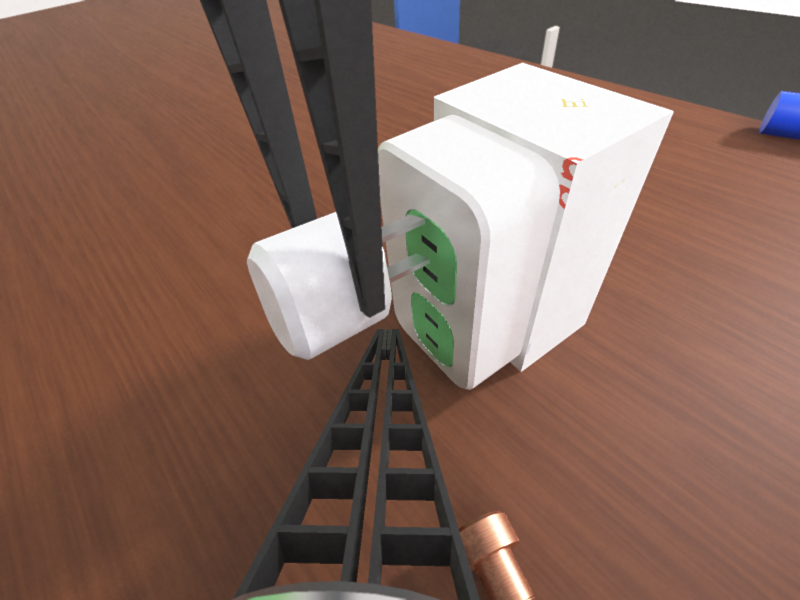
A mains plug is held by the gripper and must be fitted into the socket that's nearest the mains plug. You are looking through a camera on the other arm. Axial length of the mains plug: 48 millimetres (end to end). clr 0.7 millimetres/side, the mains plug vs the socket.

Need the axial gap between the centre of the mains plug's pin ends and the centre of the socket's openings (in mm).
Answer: 2.5
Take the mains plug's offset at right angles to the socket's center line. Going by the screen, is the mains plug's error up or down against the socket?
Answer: The error is up on the screen.
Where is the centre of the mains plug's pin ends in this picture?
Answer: (421, 238)
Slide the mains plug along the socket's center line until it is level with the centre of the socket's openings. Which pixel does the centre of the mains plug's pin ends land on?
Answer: (427, 235)
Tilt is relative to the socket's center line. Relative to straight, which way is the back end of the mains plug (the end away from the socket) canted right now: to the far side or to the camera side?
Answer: Camera side
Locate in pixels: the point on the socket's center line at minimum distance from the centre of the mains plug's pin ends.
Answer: (423, 262)
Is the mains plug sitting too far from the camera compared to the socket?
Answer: No
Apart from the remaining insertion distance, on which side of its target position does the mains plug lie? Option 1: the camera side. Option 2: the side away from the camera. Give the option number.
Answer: 1
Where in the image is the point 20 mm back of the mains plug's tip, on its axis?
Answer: (366, 264)
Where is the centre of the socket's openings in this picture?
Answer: (429, 259)
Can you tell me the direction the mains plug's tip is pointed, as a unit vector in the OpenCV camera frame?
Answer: [0.78, -0.42, 0.46]
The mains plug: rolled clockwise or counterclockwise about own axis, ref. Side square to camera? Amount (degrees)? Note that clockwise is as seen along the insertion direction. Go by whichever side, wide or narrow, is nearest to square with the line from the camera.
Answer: 29.0 degrees clockwise
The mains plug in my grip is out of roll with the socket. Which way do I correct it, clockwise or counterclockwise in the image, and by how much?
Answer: Clockwise, by 15.0°.
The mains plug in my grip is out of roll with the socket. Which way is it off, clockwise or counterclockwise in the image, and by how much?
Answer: Counterclockwise, by 15.0°.
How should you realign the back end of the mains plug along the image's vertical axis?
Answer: Tilt it down
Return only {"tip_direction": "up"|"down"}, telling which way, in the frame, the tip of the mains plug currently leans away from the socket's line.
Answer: {"tip_direction": "down"}
